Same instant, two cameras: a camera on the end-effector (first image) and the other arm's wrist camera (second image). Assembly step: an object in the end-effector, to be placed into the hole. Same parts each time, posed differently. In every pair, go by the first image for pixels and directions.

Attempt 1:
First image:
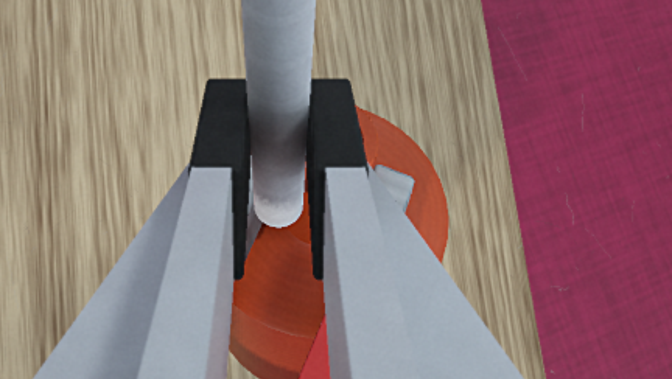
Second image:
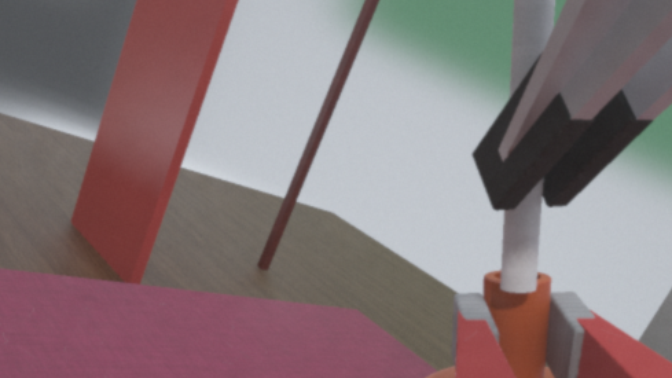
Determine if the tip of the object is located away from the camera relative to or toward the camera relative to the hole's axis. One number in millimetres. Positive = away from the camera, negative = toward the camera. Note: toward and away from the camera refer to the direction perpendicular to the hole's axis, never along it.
-13.1

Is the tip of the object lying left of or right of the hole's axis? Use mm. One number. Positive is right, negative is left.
-8.2

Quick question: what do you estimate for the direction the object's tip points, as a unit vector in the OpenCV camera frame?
[0.00, 0.47, 0.88]

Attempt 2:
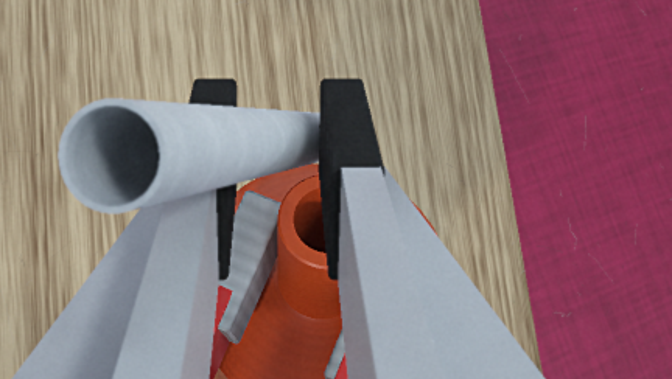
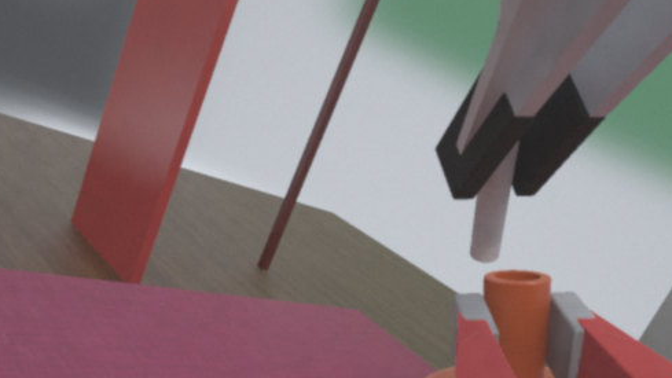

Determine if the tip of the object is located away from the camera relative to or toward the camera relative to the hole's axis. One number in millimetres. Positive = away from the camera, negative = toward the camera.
13.6

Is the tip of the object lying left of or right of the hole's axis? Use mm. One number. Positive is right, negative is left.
-2.9

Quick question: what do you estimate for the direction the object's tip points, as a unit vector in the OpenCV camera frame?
[0.21, 0.00, 0.98]
